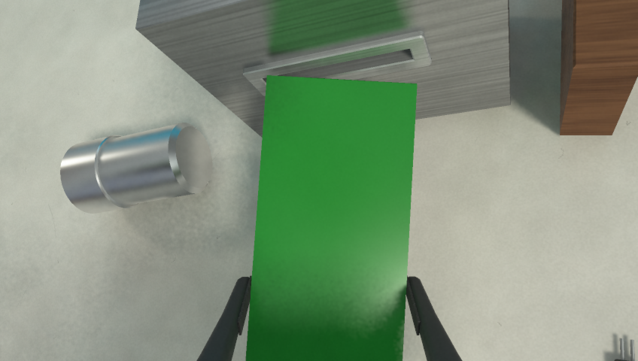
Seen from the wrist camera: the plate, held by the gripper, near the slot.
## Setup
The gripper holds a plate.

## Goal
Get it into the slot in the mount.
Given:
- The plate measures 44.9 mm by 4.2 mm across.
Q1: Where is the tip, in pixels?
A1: [341, 81]

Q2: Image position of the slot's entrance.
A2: [334, 70]

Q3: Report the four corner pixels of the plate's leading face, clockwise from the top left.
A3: [266, 74], [417, 83], [414, 87], [268, 78]

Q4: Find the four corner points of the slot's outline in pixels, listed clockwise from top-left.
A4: [261, 79], [409, 49], [413, 60], [270, 88]

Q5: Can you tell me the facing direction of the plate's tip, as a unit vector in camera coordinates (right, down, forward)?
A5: [0.07, -1.00, 0.07]

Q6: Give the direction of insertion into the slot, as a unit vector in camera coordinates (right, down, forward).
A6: [0.01, -0.94, 0.34]

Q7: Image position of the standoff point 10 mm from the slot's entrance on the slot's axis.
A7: [334, 99]

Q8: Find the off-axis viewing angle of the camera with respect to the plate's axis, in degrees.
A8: 74 deg

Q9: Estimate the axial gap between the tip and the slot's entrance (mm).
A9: 2.9 mm

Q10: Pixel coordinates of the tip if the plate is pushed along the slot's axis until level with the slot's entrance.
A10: [341, 72]

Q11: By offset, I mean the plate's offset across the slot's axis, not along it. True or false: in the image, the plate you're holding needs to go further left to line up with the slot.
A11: True

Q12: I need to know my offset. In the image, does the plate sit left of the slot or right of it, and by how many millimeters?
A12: Right of it, 2.0 mm

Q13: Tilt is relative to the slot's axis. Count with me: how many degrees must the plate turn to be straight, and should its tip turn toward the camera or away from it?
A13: 16 degrees, away from the camera.

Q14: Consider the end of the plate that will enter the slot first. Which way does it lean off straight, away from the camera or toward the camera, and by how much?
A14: Toward the camera, 16°

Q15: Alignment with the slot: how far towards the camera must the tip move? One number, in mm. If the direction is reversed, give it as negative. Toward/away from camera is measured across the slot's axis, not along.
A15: 1.4

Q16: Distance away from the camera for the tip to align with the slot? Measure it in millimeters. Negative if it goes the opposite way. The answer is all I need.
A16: -1.4

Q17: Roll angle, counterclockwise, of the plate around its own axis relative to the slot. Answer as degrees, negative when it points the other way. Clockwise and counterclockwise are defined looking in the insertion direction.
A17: -20

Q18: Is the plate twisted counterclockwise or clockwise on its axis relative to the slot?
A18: clockwise

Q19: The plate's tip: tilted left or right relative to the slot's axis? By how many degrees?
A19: right, 4 deg

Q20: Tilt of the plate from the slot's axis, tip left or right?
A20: right
